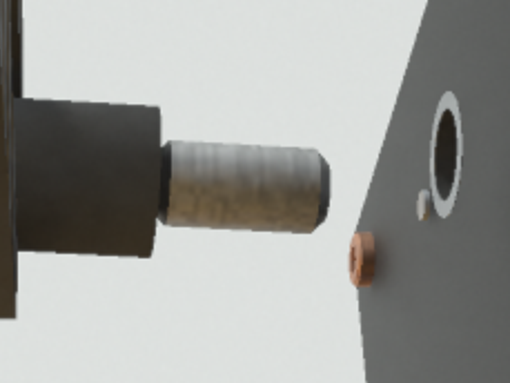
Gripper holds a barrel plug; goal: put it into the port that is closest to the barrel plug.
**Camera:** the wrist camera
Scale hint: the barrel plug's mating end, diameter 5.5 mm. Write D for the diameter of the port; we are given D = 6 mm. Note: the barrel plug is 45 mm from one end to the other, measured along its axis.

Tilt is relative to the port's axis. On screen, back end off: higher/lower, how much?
Higher, 2°
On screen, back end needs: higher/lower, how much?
Lower, 2°
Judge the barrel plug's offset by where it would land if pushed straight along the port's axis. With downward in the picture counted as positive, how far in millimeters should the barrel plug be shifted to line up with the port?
-3 mm
